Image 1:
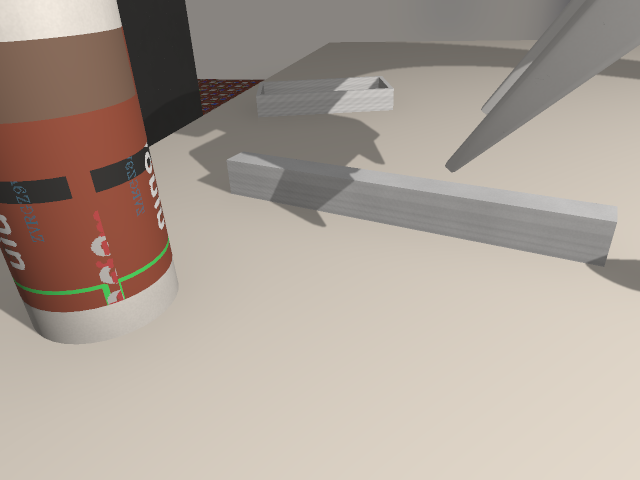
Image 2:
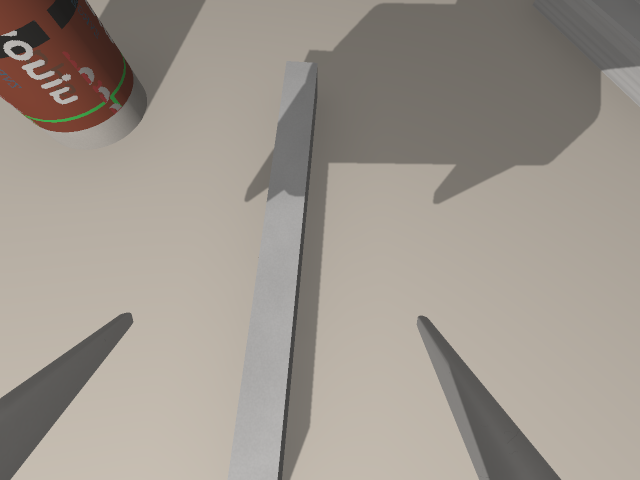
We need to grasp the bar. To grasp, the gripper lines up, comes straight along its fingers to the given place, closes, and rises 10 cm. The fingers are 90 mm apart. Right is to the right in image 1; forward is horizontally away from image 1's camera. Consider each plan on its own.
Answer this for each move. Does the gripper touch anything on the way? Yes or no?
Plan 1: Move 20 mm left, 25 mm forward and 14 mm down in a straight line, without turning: No
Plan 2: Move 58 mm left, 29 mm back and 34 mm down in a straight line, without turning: Yes
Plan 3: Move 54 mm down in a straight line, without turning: Yes
